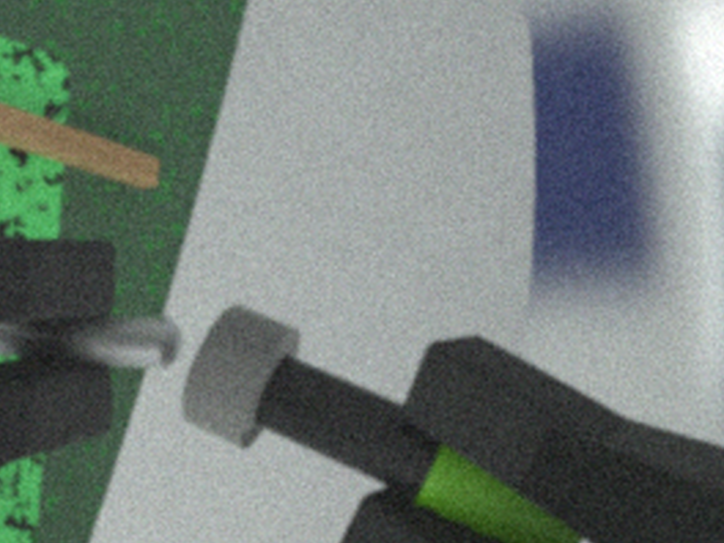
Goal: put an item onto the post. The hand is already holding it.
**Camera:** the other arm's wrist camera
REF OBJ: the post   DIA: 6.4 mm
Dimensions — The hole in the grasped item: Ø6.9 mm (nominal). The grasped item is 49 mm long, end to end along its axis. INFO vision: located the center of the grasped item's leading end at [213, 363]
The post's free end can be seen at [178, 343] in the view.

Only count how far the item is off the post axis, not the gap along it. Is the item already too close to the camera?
No
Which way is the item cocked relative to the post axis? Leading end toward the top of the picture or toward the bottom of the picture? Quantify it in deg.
19° up
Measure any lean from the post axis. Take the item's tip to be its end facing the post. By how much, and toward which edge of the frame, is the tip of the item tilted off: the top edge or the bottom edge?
19° toward the top edge
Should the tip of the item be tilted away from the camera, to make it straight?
No
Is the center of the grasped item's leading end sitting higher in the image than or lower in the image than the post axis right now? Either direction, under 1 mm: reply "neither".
Lower
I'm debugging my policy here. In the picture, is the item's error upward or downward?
Downward
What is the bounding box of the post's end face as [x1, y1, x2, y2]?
[175, 329, 181, 357]
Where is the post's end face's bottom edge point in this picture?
[177, 357]
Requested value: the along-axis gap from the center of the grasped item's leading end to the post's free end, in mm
4.0
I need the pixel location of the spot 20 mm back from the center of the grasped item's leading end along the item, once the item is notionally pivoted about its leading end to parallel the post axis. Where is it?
[376, 372]
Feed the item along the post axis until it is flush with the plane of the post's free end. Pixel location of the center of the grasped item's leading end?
[182, 361]
